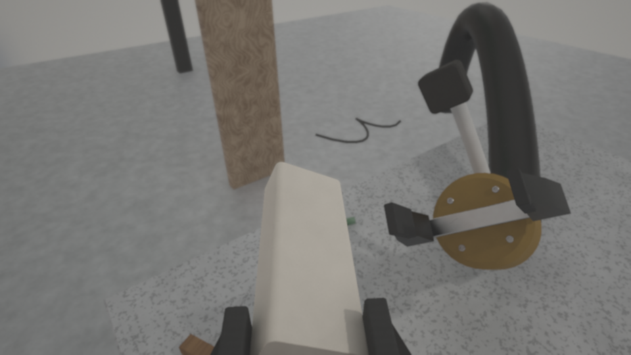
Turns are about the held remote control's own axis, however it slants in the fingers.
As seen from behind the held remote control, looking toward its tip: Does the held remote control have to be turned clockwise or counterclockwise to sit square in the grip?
counterclockwise
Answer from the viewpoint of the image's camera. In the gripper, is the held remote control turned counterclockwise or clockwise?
clockwise
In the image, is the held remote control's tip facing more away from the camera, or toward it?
away
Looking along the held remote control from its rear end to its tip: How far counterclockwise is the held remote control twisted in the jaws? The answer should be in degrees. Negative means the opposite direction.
-24
